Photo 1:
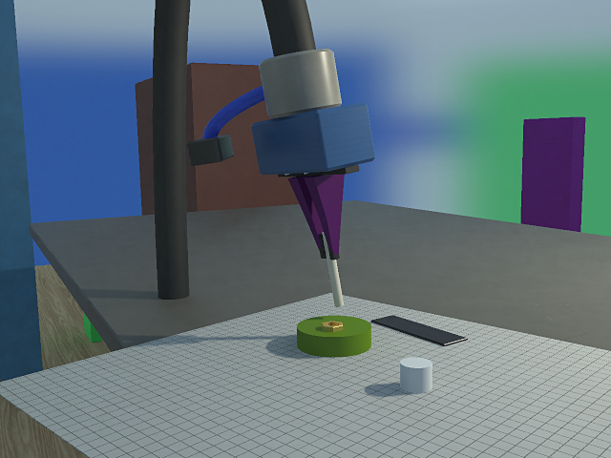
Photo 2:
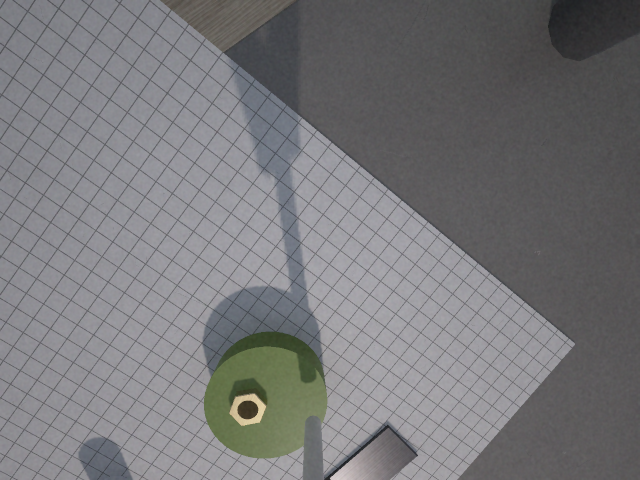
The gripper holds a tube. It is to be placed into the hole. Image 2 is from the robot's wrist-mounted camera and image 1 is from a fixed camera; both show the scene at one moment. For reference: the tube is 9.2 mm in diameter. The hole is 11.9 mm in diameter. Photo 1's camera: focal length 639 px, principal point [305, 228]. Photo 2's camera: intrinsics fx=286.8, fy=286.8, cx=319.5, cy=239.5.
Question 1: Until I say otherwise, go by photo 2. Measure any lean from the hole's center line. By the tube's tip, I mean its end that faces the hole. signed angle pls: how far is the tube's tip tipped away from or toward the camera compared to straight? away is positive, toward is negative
+8.3°
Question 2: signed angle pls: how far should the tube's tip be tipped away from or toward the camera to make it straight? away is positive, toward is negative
-8.3°
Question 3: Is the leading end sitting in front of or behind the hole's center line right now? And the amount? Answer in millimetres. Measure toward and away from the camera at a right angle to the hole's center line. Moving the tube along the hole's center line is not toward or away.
behind, 0.4 mm
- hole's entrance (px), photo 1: [332, 323]
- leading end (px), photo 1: [339, 305]
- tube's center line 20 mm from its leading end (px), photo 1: [336, 286]
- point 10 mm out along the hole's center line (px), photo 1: [332, 313]
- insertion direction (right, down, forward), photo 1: [0.02, 0.99, 0.14]
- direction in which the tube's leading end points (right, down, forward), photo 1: [0.17, 0.97, 0.16]
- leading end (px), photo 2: [313, 423]
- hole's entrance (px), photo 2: [247, 409]
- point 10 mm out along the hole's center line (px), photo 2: [244, 423]
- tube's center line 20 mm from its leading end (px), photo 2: [313, 449]
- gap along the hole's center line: 8.2 mm
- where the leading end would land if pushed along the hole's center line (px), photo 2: [312, 413]
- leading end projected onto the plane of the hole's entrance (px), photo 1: [339, 313]
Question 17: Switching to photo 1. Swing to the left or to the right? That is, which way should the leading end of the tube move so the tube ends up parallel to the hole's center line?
left
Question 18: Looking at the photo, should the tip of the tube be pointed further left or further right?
It should be pointed further left.
